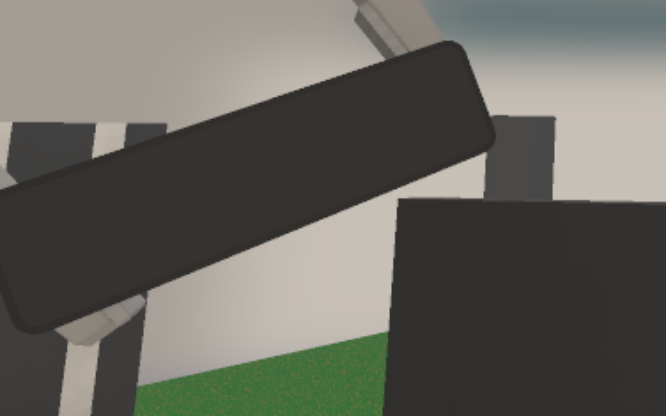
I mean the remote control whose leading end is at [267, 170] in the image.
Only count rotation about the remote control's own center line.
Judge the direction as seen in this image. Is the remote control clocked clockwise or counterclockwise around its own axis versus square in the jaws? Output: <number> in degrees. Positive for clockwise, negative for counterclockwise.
+17
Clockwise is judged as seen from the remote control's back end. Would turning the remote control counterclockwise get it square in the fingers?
no
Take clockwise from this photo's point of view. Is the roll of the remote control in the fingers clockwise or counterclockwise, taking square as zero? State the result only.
clockwise
